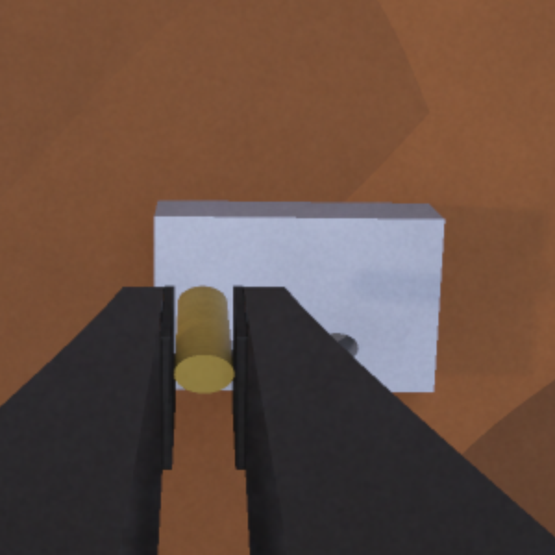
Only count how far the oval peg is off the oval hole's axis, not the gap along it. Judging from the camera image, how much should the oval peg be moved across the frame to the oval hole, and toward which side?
20.5 mm toward the right
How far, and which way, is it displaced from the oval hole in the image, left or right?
20.5 mm left
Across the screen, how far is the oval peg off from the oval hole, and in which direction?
20.5 mm to the left
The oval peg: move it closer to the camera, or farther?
Farther
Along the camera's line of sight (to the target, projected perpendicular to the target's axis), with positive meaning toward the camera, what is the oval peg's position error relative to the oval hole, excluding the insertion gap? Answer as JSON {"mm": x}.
{"mm": 18.8}
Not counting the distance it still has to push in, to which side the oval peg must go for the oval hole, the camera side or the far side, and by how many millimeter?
To the far side, 18.8 mm.
